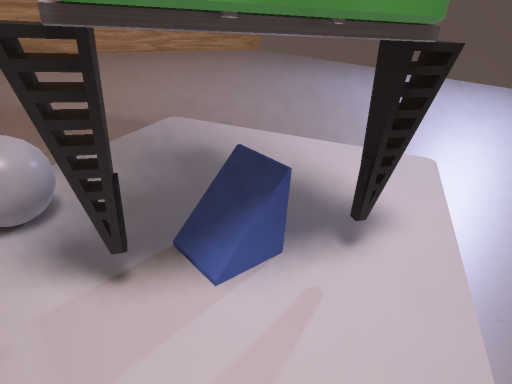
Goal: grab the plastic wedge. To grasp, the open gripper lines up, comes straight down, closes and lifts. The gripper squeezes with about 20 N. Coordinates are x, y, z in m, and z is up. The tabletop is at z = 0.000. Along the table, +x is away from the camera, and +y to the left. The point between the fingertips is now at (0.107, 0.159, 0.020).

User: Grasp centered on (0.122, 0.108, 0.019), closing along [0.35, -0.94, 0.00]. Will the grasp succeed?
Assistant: No
